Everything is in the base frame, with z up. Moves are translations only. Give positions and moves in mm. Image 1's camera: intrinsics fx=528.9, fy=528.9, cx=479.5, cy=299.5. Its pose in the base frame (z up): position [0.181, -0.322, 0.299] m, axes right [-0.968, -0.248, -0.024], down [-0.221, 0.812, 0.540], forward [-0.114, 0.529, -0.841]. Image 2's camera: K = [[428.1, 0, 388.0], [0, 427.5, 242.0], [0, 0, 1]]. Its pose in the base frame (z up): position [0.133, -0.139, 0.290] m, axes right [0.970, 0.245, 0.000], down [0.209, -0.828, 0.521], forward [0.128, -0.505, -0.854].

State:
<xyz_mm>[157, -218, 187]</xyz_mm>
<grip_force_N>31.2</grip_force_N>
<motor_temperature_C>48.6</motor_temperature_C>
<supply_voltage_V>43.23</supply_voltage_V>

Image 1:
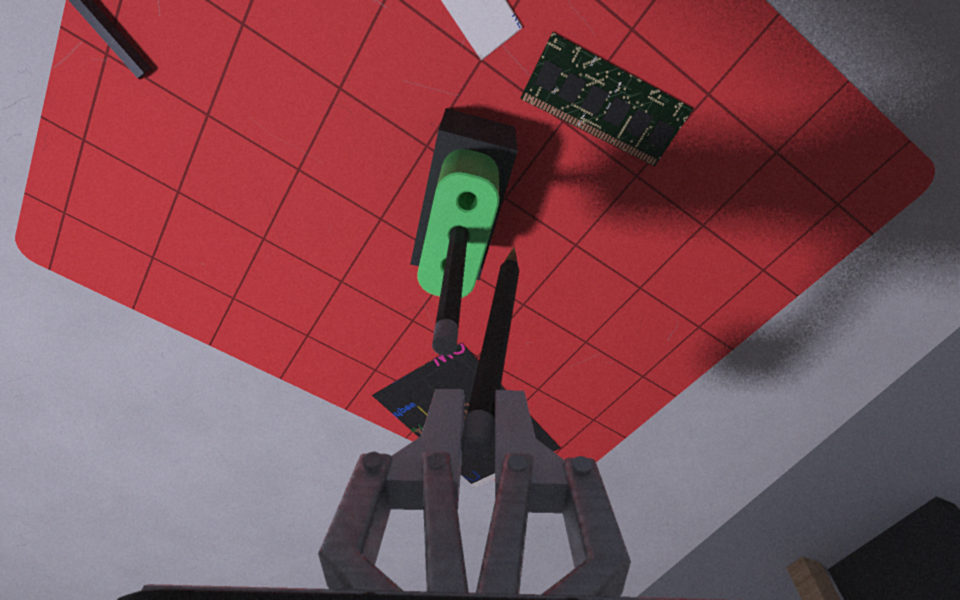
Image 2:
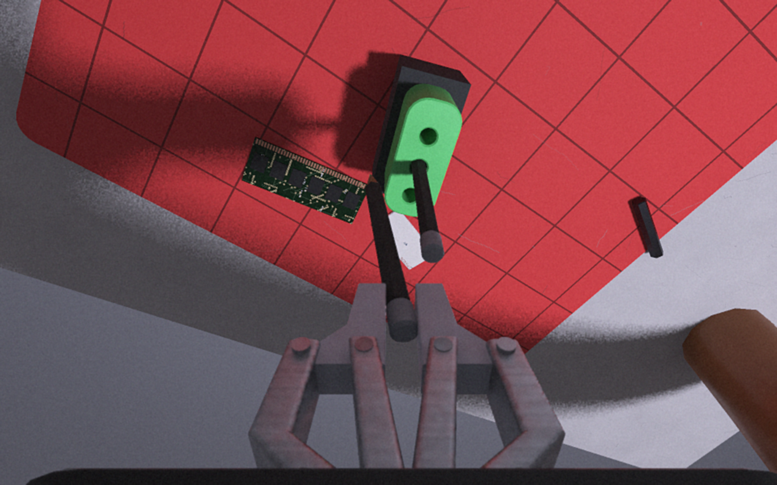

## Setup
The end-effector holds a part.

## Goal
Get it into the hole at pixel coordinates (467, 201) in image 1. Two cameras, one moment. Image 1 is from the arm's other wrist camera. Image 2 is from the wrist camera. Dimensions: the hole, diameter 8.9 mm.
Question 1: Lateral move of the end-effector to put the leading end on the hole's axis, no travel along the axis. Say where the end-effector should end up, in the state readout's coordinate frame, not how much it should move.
[181, -229, 187]
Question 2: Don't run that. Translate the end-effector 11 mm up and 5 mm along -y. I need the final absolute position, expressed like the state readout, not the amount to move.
[157, -223, 198]
